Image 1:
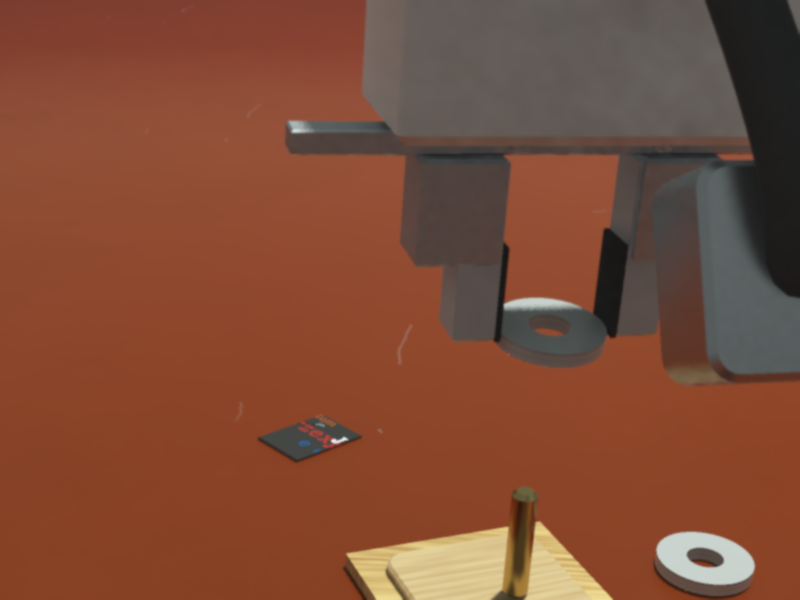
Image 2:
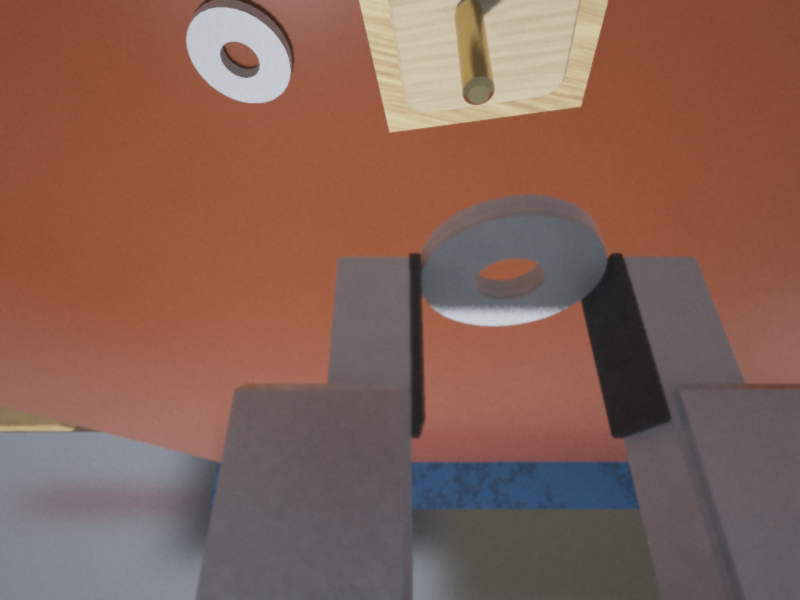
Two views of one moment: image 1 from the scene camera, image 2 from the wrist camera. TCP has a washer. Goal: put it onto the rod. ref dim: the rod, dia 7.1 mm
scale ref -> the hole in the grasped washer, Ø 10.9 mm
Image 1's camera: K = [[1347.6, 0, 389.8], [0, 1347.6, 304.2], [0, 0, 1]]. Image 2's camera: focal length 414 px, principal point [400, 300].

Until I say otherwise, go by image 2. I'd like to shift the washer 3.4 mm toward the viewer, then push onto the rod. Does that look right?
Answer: No. That move goes the wrong way. Swing the washer's back end 7° away from the viewer, pivoting on its leading end. Shift the washer 3.4 mm away from the viewer. Then slide it straight on.
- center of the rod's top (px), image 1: [525, 491]
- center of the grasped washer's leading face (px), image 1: [547, 339]
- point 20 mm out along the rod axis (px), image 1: [533, 423]
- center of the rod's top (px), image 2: [478, 94]
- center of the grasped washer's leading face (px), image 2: [505, 260]
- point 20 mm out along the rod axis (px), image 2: [487, 162]
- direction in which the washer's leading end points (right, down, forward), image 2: [0.01, -0.83, 0.56]
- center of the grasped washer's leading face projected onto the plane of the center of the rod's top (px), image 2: [481, 80]
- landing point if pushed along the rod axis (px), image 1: [530, 497]
